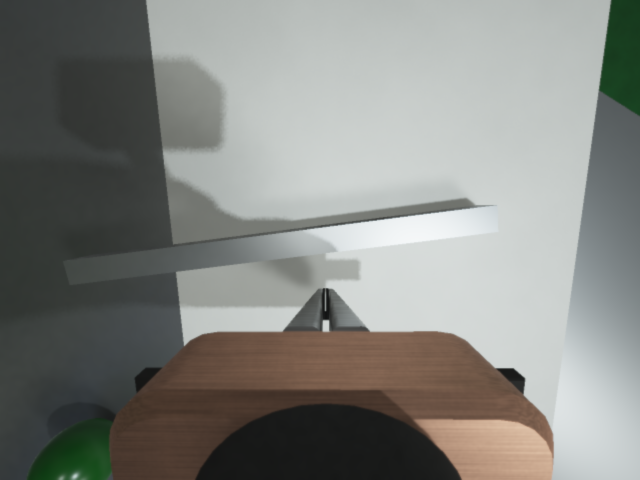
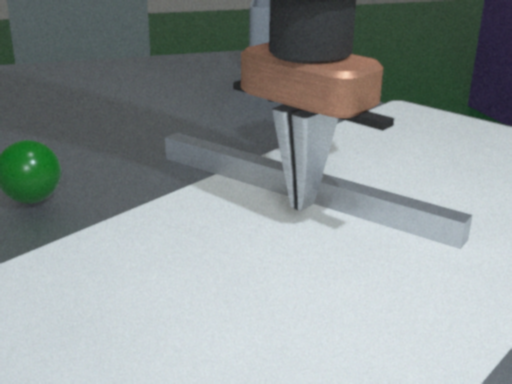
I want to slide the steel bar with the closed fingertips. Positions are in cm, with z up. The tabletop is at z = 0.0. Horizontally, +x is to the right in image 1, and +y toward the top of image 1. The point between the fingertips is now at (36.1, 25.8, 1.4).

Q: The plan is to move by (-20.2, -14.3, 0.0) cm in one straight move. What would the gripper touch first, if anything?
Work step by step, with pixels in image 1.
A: Path of the gripper's tip: (325, 299) to (65, 472)
Height above the table: 1.4 cm to 1.4 cm
After 18.0 cm, a finger hits the ball at (107, 456).
Answer: The ball
